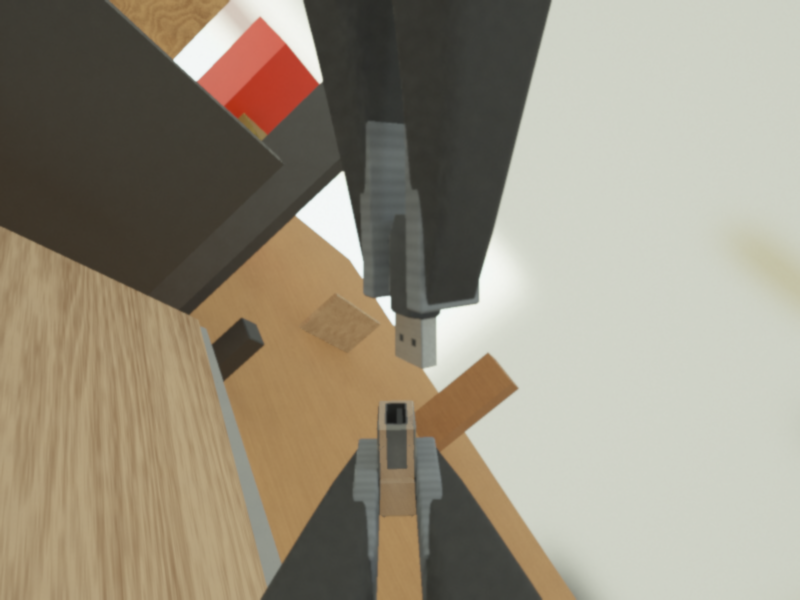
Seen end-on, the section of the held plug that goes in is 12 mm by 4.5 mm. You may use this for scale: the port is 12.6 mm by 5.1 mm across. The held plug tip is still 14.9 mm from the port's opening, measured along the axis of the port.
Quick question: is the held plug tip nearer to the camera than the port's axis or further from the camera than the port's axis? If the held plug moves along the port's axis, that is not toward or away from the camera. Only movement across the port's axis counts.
Nearer
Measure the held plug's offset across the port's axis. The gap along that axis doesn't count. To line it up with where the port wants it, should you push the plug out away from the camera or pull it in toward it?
Push out
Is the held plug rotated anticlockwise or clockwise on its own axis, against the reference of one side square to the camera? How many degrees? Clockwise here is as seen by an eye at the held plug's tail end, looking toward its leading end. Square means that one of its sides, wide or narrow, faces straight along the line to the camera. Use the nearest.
Anticlockwise, 33.8 degrees
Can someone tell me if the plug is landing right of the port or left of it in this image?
It's landing right of it.
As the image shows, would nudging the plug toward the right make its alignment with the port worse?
Yes
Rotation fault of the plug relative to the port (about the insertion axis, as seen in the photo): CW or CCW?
CCW
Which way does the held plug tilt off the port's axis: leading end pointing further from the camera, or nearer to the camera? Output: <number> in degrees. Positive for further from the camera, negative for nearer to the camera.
0.0
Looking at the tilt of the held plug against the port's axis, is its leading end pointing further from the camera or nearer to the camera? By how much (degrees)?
0.0 degrees
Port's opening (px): (396,413)
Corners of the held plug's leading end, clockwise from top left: (394,356), (409,353), (437,366), (421,369)
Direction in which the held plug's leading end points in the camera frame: [0.02, 0.98, 0.19]
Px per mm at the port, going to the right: 3.9
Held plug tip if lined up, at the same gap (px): (395,357)
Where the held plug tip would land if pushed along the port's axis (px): (416,418)
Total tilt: 0.0 degrees
